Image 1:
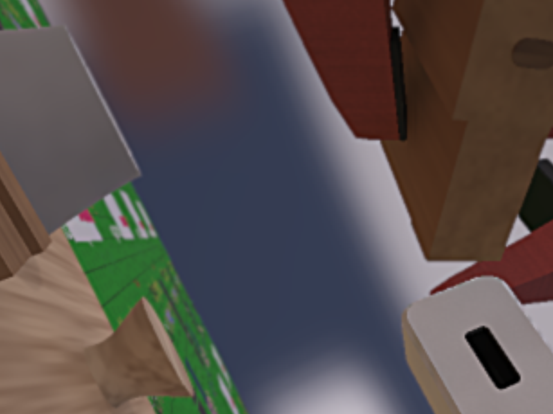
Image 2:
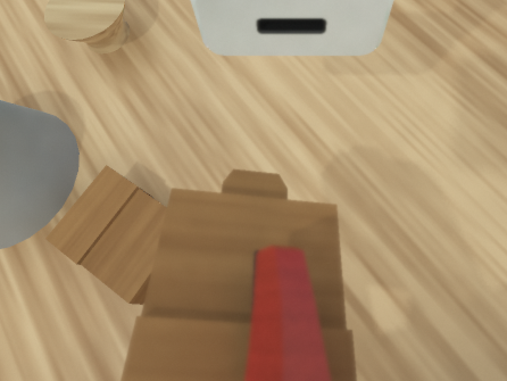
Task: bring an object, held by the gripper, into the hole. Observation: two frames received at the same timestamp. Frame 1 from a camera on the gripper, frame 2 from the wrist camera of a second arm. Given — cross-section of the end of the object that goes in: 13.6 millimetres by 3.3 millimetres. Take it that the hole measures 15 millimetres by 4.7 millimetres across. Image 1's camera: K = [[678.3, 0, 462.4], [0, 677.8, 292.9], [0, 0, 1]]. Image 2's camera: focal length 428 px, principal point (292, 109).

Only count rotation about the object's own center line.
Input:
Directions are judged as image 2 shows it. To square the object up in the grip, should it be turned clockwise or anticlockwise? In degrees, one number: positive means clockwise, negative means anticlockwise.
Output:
+19
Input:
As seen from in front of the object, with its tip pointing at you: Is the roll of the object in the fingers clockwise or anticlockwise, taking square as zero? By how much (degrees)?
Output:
clockwise, 19 deg
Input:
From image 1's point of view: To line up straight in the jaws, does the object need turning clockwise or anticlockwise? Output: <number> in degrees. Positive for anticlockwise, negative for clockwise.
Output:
-19
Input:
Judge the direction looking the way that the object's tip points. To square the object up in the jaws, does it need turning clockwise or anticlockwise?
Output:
clockwise
